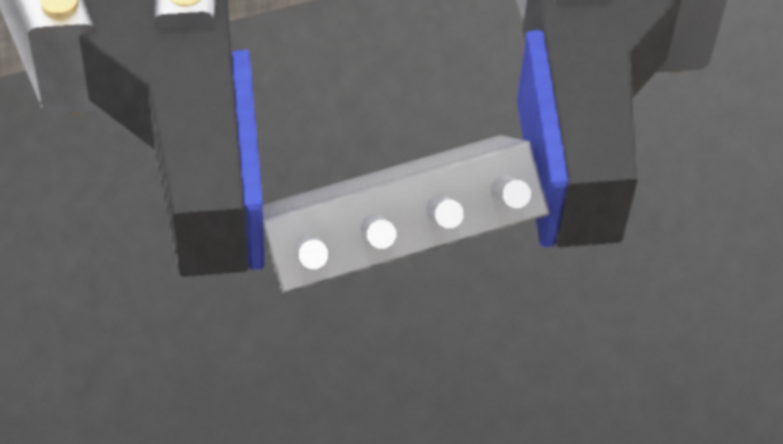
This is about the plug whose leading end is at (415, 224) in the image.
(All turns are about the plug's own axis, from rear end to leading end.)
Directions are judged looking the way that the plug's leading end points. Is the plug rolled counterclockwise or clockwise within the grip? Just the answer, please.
clockwise

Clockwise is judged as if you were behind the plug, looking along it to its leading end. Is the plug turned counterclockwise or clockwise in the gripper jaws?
clockwise

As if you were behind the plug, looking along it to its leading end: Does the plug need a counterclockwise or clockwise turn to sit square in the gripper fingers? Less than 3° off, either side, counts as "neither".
counterclockwise
